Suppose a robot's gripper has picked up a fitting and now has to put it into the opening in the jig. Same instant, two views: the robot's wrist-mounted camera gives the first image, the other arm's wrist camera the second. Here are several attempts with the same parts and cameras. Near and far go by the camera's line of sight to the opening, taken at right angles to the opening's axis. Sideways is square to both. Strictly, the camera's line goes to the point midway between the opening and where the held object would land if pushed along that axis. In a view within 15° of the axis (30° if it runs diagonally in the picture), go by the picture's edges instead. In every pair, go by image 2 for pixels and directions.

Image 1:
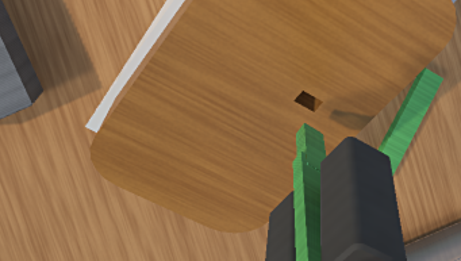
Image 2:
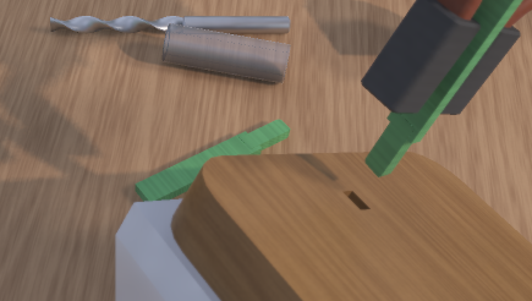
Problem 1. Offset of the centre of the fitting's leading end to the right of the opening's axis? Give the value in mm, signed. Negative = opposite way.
-0.6
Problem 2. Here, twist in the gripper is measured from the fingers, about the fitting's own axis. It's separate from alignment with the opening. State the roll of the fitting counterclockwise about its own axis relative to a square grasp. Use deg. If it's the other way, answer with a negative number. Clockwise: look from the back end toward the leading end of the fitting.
0.5
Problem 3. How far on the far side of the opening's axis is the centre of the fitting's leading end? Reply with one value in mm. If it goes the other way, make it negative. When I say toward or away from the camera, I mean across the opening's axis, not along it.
1.6
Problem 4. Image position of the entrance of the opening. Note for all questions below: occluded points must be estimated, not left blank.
(356, 200)
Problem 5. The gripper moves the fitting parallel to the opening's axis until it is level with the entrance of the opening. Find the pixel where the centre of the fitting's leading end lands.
(355, 196)
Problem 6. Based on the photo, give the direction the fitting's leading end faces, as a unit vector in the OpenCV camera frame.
[-0.29, 0.66, 0.69]

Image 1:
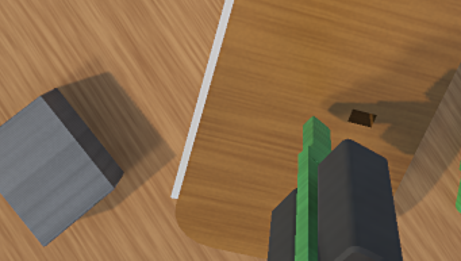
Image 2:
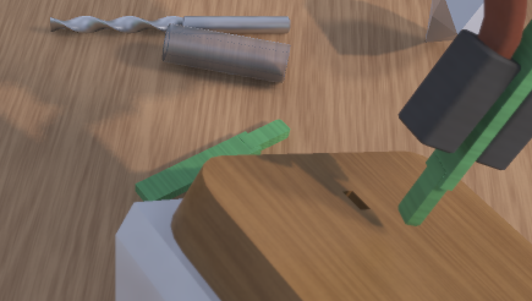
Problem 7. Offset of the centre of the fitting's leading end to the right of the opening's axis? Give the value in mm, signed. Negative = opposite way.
9.9
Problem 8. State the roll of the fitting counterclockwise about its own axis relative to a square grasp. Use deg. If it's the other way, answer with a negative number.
-6.7
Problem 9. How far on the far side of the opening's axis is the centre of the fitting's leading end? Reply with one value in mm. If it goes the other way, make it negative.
-3.4
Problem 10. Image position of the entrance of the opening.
(356, 200)
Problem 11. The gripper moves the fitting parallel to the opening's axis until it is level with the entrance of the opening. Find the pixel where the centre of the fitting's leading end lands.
(393, 235)
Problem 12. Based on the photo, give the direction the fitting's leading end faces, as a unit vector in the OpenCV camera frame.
[-0.35, 0.71, 0.61]
